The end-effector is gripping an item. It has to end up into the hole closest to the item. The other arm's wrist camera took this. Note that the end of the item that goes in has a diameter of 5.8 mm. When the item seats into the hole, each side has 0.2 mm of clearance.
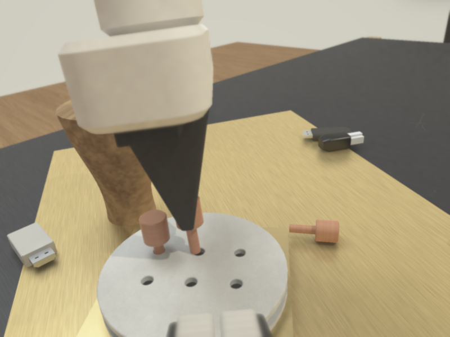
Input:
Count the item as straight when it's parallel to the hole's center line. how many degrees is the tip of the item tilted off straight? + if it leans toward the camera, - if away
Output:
+6.4°
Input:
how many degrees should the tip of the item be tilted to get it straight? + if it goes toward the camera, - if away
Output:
-6.4°
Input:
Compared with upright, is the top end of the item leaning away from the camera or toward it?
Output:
away
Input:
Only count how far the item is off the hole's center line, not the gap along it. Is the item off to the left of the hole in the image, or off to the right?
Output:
It's off to the left.
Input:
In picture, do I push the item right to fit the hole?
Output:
Yes
